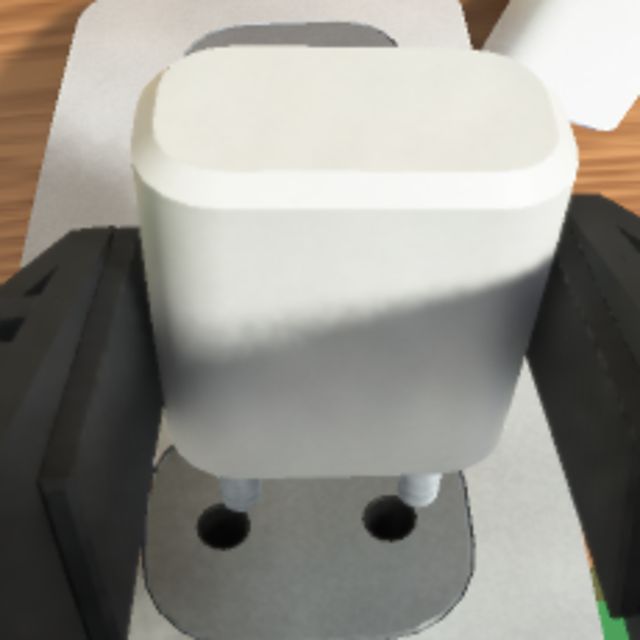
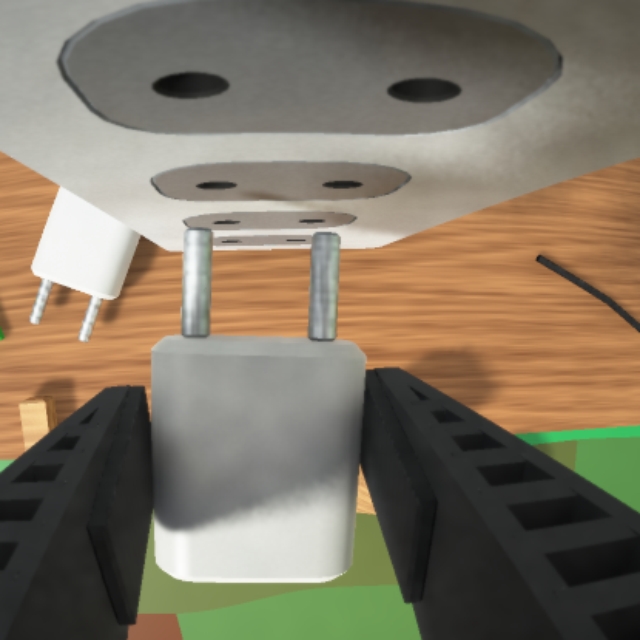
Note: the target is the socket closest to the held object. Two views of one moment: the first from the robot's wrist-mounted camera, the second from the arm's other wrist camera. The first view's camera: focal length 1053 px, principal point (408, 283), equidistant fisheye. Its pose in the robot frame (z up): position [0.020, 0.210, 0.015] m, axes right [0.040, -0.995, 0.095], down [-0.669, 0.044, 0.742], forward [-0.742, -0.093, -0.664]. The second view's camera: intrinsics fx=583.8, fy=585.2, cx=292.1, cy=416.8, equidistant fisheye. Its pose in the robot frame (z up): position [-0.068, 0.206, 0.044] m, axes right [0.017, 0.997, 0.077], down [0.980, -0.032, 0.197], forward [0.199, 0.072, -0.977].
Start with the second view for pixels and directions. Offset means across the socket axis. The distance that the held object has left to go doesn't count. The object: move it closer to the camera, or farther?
Farther
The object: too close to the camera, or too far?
Too close
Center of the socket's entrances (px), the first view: (306, 522)
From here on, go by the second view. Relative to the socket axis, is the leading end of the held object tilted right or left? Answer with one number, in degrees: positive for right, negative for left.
3
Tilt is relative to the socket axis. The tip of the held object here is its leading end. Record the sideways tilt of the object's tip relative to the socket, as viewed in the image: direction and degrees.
Right, 3°
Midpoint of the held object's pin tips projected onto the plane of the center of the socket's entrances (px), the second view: (261, 183)
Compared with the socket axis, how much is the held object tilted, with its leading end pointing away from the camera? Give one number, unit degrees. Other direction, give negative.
0
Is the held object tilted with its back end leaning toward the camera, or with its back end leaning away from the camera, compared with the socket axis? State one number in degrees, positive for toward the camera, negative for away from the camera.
0
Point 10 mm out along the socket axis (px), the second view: (281, 249)
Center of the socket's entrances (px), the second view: (280, 184)
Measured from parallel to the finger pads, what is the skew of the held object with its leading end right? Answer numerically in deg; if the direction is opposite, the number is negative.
5
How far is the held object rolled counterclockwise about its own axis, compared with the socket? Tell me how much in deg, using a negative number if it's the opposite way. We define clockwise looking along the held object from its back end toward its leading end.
0
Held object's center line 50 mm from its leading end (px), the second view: (253, 548)
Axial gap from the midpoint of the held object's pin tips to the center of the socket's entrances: 7.2 mm
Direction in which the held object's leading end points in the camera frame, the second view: [0.04, -0.98, -0.20]
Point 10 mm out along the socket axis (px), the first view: (302, 477)
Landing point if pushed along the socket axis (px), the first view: (330, 526)
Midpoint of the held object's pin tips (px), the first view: (329, 494)
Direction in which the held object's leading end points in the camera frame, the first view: [-0.09, 0.67, 0.73]
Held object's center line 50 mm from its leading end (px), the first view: (355, 133)
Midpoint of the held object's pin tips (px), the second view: (262, 230)
